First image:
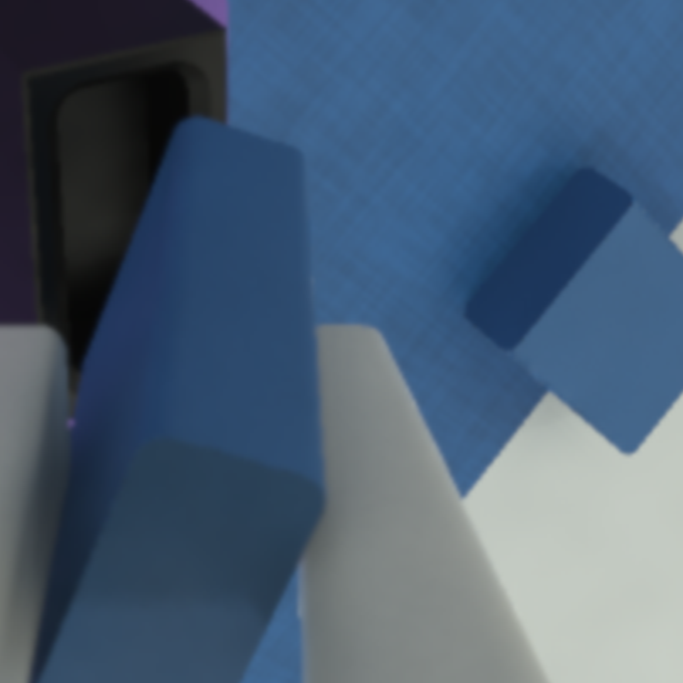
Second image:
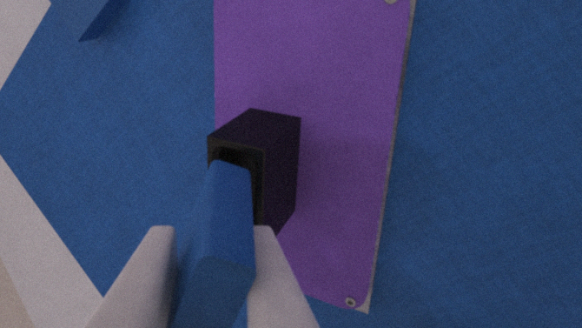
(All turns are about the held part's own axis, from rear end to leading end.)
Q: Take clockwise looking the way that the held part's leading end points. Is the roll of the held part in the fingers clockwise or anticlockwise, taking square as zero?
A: clockwise
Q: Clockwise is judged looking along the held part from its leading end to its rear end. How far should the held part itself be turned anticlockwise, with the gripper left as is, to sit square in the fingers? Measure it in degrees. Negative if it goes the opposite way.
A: -20
